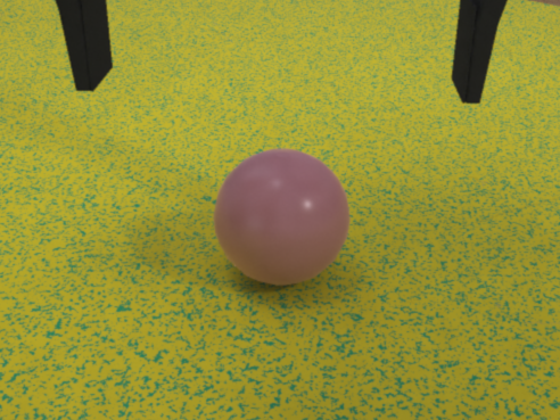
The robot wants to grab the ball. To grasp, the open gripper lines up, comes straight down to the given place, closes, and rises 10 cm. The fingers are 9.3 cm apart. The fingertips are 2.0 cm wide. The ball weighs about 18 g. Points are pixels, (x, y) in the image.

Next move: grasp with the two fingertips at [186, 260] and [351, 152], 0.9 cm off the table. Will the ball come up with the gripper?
No.
